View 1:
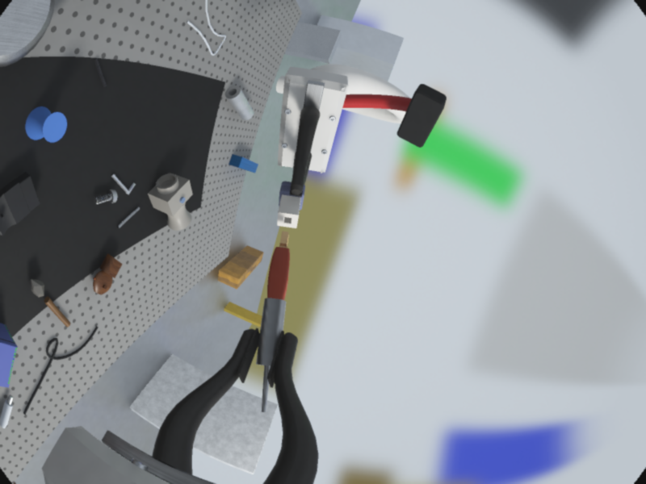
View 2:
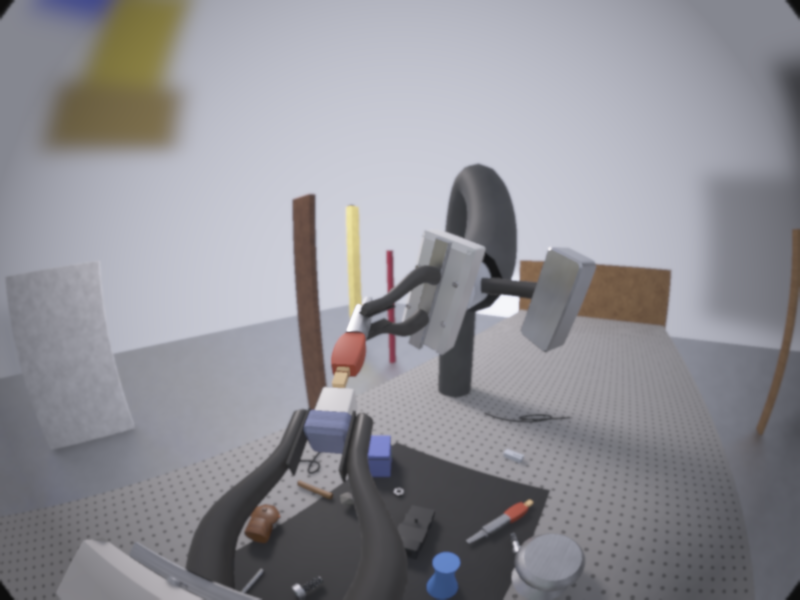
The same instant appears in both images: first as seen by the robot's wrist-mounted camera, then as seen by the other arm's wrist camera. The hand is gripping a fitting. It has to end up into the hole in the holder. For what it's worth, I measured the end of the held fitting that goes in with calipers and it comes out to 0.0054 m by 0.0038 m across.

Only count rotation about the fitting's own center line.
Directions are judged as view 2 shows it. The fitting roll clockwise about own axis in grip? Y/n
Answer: no
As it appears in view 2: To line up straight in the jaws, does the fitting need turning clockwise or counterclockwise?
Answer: clockwise
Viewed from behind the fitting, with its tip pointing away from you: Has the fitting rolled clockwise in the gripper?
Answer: yes
